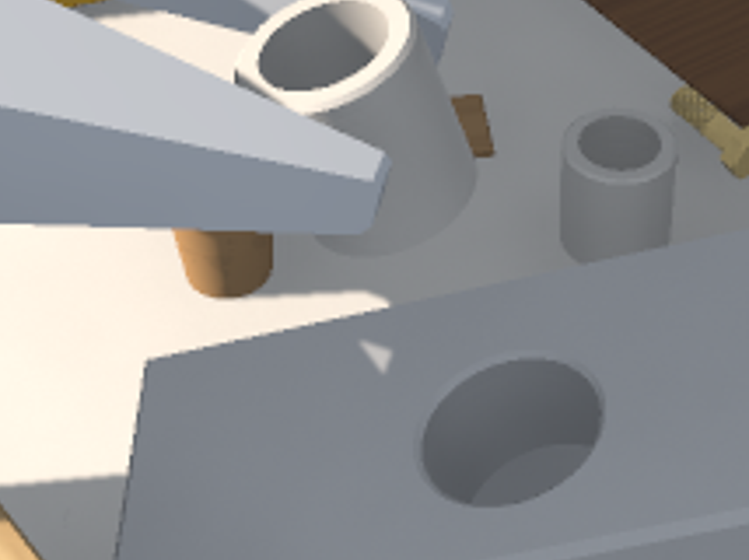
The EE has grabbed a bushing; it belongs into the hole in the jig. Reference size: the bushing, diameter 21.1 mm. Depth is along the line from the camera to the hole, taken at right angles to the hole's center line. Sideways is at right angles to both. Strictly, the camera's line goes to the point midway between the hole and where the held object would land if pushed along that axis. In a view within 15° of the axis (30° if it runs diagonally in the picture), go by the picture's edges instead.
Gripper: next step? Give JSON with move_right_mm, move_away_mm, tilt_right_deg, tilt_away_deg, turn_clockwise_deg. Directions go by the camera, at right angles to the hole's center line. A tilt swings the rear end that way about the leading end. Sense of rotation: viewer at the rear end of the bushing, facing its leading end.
{"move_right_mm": 1.0, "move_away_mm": -0.6, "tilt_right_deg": 0, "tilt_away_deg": 0, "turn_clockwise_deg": 0}

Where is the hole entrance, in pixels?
(508, 425)

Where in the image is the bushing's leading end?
(391, 192)

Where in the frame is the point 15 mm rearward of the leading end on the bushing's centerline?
(348, 98)

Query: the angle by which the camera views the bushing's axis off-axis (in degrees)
51

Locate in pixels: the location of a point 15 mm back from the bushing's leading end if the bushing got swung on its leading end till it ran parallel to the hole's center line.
(348, 98)

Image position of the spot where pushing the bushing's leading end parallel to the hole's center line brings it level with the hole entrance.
(500, 426)
